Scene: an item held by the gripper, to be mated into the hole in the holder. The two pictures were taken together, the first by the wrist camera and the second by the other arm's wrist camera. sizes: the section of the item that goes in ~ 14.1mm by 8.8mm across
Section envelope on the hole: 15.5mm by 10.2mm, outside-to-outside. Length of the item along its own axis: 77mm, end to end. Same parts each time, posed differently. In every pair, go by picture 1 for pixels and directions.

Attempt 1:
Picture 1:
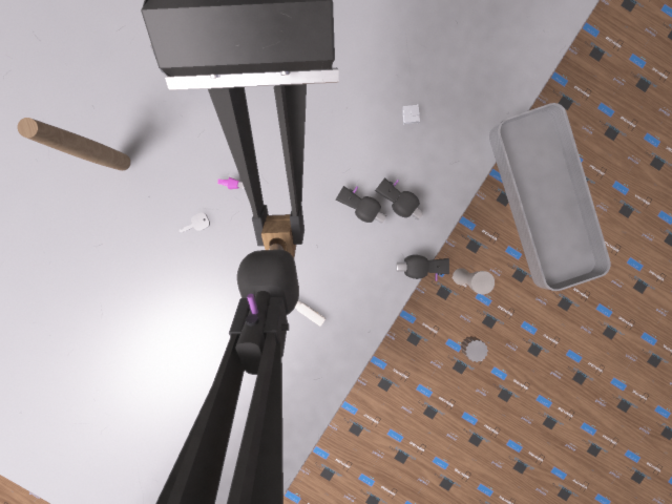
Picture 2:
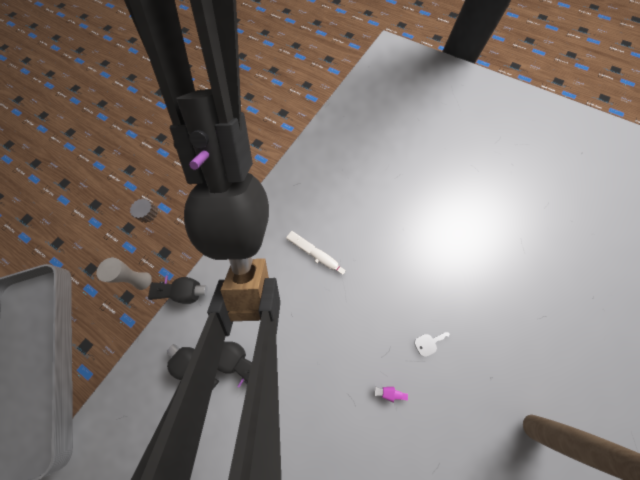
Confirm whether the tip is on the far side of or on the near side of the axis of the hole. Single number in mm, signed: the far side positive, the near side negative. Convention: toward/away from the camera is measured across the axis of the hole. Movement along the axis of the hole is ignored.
0
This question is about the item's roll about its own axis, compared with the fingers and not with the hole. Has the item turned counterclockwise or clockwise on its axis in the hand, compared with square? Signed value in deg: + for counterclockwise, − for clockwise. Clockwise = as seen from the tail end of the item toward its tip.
0.0
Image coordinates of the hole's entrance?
(278, 248)
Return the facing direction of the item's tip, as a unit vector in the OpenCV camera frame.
[-0.01, -0.61, 0.79]

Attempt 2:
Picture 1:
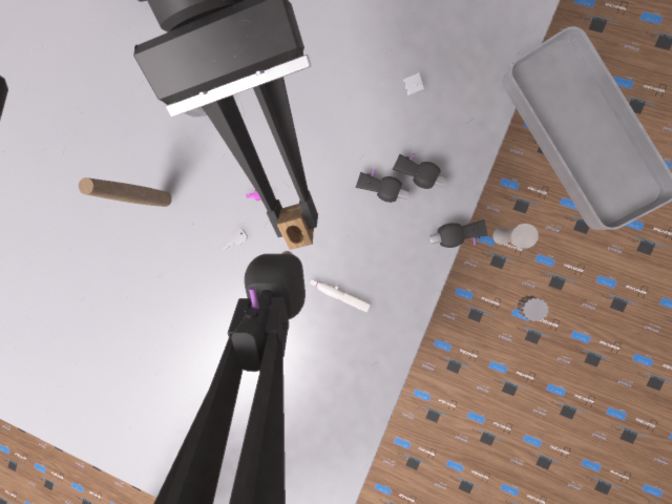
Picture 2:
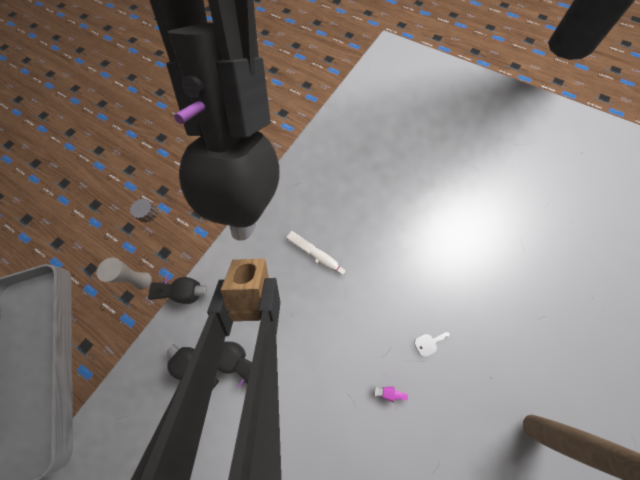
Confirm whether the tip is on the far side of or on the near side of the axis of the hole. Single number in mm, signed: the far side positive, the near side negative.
4
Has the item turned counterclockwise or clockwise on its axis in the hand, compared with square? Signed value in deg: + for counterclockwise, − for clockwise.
-0.4
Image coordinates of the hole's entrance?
(295, 234)
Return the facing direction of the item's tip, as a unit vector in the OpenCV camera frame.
[0.10, -0.50, 0.86]
